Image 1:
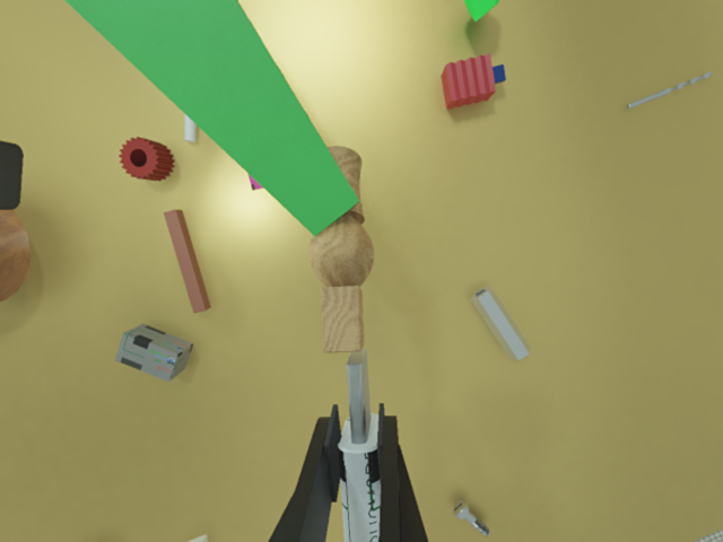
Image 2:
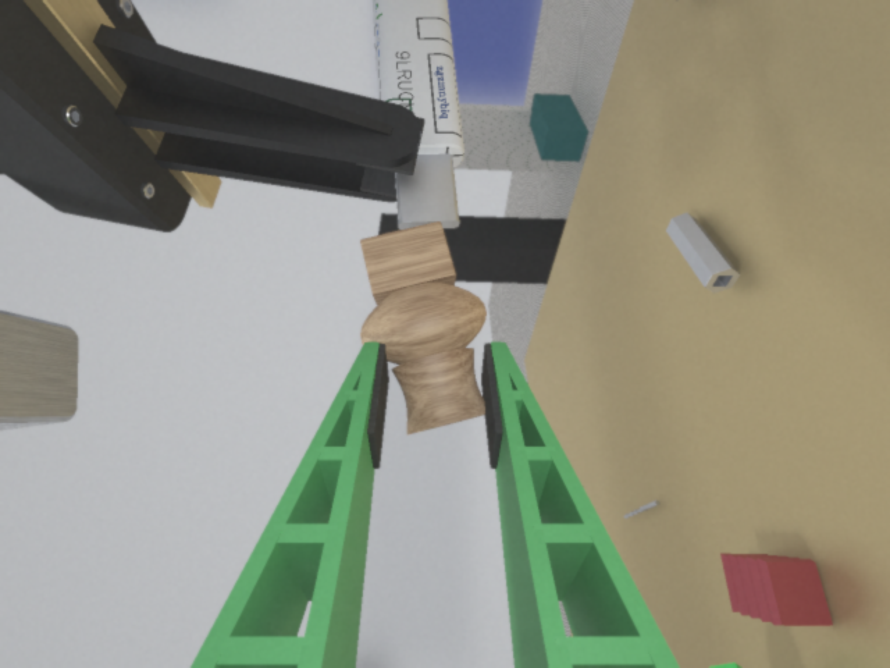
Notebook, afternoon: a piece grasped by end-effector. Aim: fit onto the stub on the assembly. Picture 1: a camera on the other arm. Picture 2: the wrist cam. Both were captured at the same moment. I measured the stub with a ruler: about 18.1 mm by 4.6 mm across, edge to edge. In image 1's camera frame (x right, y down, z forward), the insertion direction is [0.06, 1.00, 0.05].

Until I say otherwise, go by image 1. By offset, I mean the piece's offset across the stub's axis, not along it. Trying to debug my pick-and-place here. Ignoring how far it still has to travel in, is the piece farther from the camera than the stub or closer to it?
Closer
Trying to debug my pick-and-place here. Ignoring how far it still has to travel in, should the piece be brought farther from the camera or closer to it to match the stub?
Farther
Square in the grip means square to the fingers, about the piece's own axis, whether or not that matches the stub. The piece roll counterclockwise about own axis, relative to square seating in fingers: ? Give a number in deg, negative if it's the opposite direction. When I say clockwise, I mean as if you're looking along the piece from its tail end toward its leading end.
0
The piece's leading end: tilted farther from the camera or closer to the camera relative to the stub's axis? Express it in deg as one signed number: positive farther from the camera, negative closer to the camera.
-10
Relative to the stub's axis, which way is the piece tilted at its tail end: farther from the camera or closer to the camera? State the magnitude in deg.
farther, 10°
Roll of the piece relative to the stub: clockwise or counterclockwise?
counterclockwise
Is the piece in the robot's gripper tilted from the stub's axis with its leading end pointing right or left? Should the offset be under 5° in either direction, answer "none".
none
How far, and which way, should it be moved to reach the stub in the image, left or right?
3.1 mm right
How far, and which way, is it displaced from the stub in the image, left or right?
3.1 mm left
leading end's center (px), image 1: (345, 348)
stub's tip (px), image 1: (357, 356)
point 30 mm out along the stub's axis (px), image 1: (350, 256)
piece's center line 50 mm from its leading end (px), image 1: (339, 176)
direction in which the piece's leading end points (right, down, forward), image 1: [0.04, 0.99, -0.12]
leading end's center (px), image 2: (401, 237)
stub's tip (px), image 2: (429, 225)
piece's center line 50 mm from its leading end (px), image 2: (445, 407)
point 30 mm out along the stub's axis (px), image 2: (437, 322)
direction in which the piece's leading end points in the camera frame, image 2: [-0.25, -0.94, 0.23]
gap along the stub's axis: 4.5 mm
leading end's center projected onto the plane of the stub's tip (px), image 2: (400, 223)
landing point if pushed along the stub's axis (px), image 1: (346, 364)
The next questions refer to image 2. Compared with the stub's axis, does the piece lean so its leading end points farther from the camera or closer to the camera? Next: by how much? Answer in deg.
closer, 1°
